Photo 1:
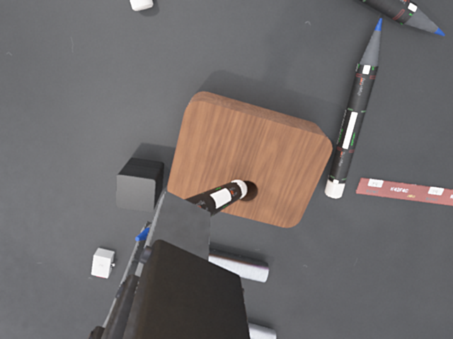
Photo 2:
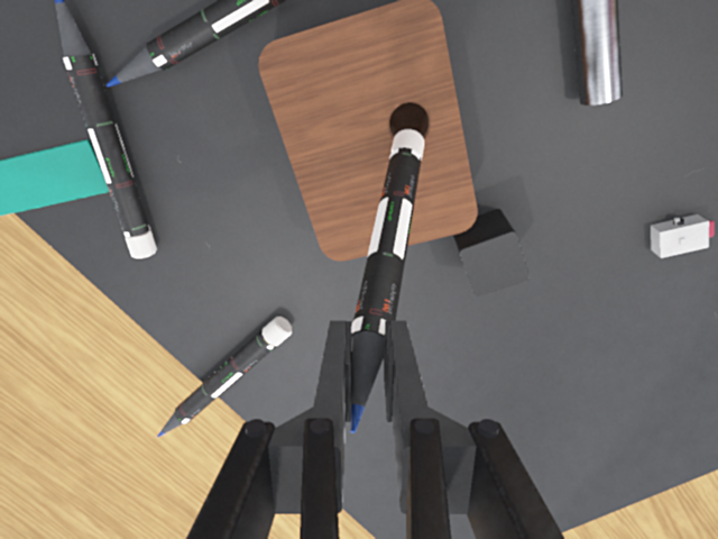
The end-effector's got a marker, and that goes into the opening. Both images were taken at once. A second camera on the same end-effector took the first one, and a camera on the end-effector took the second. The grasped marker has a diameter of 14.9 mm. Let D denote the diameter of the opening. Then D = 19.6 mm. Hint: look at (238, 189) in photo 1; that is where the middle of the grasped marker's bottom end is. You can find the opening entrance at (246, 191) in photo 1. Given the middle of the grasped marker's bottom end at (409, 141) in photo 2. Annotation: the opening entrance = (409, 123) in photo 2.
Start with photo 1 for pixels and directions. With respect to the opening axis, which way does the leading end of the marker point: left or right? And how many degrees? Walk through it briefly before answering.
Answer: Leading end at (238, 189)
50 mm back along its center line: (219, 198)
If it were straight, that would be at (238, 224)
The difference has a component of 18.3 px left
At about 1.52 px/mm, that's 18.3 / 1.52 = 12.0 mm
Its tail end leans asin(12.0 / 50) = 14° that way, so its leading end points right
Final answer: 14° right
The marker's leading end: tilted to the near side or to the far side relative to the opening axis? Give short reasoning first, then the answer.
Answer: Leading end at (238, 189)
50 mm back along its center line: (219, 198)
If it were straight, that would be at (238, 224)
The difference has a component of 23.2 px to the near side
At about 1.29 px/mm, that's 23.2 / 1.29 = 18.0 mm
Its tail end leans asin(18.0 / 50) = 21° that way, so its leading end points to the far side
Final answer: far side
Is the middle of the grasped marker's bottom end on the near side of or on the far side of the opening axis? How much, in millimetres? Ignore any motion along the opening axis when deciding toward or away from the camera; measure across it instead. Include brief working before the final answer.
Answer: Leading end at (238, 189), opening at (246, 191)
Gap along the axis ≈ 2.9 mm
Pushed straight in, it lands at (238, 187)
Its miss has a component of 4.9 px to the near side
Scale that way ≈ 1.08 px/mm
Offset = 4.9 / 1.08 = 4.5 mm
Final answer: 4.5 mm to the near side
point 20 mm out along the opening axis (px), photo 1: (247, 204)
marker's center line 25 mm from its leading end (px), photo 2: (402, 174)
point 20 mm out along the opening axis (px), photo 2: (412, 132)
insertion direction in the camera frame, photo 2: [0.03, -0.45, 0.89]
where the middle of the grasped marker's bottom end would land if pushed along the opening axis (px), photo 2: (408, 139)
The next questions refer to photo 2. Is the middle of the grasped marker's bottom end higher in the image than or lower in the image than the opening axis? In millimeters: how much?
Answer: 7.9 mm lower
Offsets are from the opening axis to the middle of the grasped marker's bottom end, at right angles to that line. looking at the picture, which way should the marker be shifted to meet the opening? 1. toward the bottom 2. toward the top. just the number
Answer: 2
